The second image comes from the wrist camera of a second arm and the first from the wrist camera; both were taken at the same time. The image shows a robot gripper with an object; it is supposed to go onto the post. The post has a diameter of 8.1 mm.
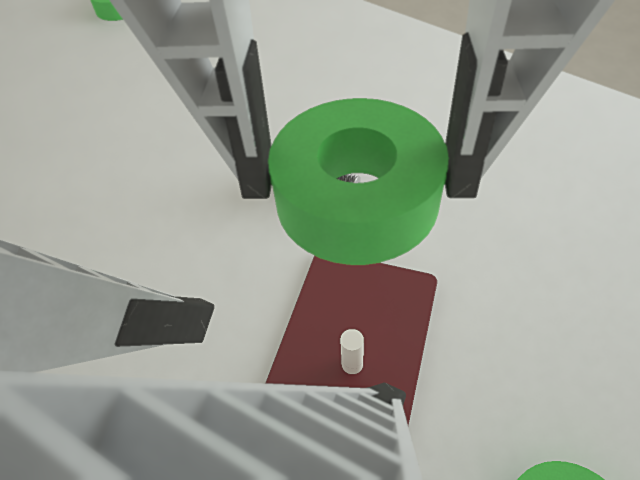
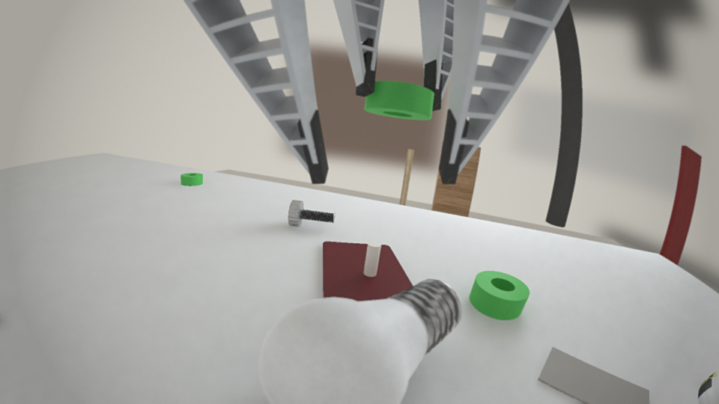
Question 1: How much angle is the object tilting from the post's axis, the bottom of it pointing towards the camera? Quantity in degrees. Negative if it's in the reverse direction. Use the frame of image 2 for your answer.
0

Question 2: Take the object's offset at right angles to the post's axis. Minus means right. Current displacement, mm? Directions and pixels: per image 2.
-3 mm

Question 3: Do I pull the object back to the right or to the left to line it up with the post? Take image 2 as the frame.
left

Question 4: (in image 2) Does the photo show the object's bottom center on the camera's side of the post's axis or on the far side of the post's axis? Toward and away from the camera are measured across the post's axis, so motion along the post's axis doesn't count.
Camera's side
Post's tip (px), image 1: (352, 339)
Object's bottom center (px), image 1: (356, 199)
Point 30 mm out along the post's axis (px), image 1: (351, 294)
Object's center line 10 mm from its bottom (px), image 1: (356, 167)
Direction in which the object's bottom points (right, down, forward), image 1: [0.07, 0.61, 0.79]
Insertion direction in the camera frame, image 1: [0.07, 0.61, 0.79]
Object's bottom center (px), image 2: (397, 114)
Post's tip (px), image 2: (374, 244)
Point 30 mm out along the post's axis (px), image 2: (381, 195)
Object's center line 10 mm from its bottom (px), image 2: (399, 96)
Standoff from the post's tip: 77 mm
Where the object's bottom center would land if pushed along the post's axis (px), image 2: (378, 245)
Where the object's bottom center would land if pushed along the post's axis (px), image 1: (356, 347)

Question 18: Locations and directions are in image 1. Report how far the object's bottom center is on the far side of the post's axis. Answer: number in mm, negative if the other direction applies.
-3

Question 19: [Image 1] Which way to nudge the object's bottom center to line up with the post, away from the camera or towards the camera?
Away

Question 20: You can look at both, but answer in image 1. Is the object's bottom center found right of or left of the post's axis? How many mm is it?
Right, 1 mm

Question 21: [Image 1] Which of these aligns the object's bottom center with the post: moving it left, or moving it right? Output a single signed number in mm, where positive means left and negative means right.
1
